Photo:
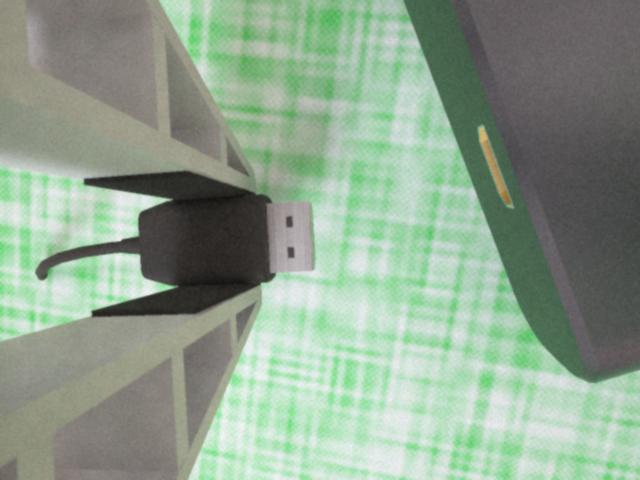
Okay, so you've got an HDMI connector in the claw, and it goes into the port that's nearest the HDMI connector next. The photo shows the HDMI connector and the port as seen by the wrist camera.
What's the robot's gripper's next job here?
Tilt the HDMI connector's back end 19 deg toward the bottom of the picture, pivoting on its tip. Turn it 7 deg clockwise, as seen from its back end. Shift the HDMI connector 0.7 mm toward the bottom of the picture and 4.6 mm nearer to the camera. Then slide it straight in.

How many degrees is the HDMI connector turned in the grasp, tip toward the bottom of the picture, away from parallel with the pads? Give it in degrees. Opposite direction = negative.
0
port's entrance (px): [494, 167]
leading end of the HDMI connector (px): [313, 235]
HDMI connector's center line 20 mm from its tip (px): [219, 240]
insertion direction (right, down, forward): [0.92, -0.36, -0.17]
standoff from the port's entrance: 36.0 mm
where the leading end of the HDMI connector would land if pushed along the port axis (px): [486, 166]
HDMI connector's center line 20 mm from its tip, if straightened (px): [227, 270]
